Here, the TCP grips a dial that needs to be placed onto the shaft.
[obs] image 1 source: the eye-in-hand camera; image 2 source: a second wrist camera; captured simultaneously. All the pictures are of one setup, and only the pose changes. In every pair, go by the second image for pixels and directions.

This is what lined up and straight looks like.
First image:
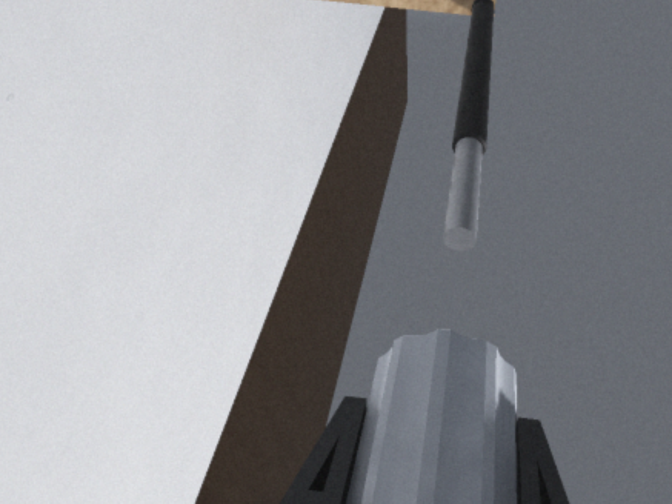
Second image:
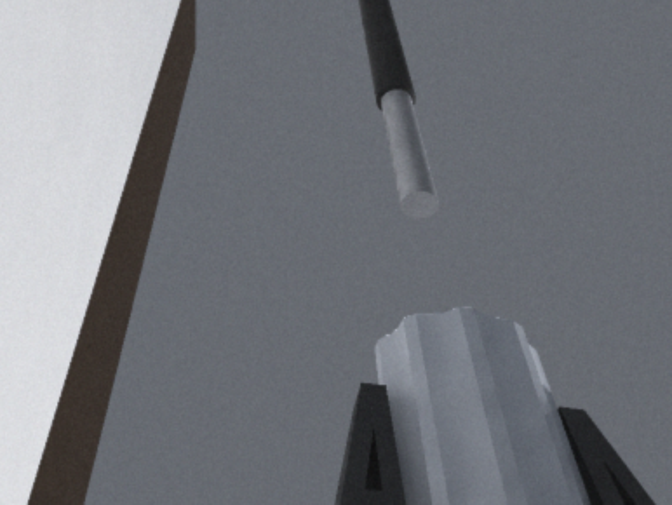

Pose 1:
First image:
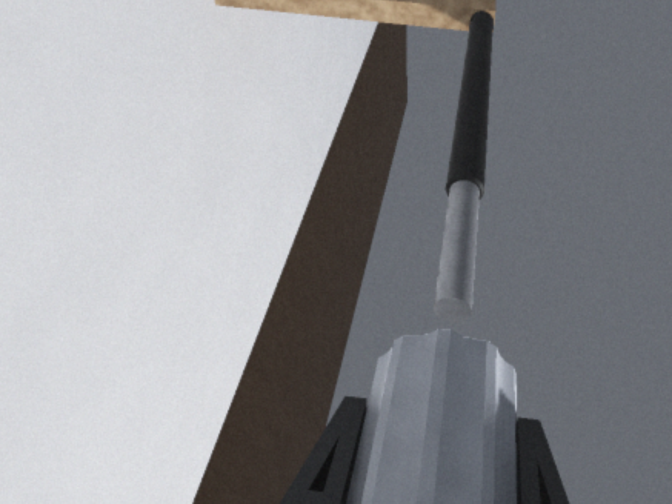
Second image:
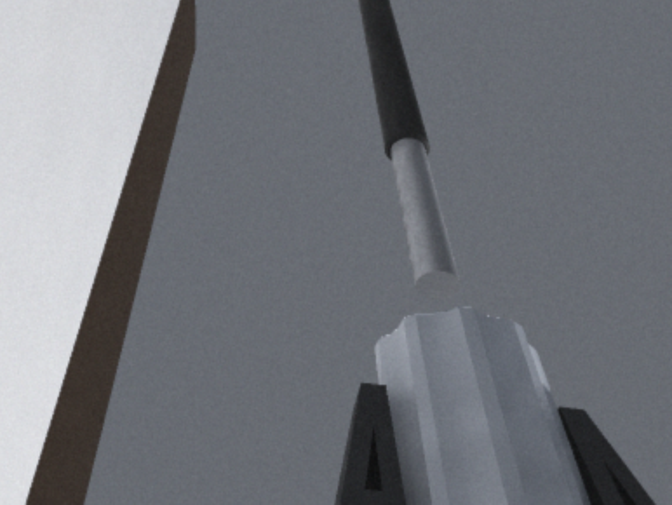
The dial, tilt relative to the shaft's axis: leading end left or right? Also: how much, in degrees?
0°
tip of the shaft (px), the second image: (437, 285)
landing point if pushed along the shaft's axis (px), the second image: (437, 286)
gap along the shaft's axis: 10.1 mm
